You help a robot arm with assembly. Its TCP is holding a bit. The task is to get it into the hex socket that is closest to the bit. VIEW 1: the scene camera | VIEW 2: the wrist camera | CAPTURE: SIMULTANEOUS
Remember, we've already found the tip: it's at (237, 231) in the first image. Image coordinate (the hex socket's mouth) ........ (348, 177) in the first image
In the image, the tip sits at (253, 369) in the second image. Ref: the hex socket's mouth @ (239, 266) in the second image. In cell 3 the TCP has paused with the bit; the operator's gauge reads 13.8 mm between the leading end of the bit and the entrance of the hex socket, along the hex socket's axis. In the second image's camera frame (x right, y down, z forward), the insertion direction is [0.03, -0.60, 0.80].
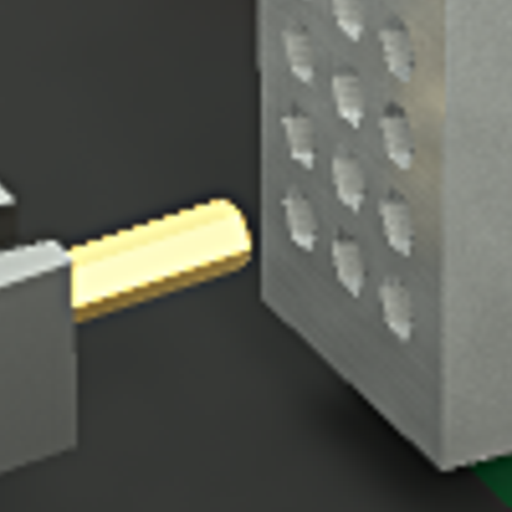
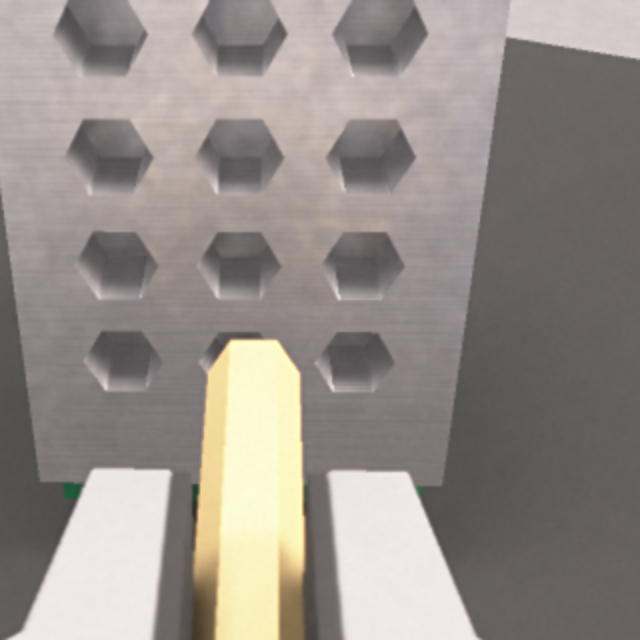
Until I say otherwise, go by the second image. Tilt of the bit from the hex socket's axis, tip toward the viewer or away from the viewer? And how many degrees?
toward, 5°
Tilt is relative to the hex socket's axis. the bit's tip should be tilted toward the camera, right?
no
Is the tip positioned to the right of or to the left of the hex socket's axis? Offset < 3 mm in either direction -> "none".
none
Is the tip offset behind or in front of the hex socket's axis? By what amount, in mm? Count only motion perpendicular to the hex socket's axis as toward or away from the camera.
behind, 2 mm
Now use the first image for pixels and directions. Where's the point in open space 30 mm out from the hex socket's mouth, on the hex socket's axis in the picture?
(92, 239)
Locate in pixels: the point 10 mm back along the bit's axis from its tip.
(152, 260)
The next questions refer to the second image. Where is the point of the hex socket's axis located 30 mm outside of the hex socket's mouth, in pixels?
(233, 462)
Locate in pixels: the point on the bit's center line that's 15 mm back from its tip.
(250, 495)
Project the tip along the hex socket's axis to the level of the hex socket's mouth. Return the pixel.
(253, 290)
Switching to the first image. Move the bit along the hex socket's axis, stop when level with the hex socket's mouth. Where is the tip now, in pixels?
(354, 203)
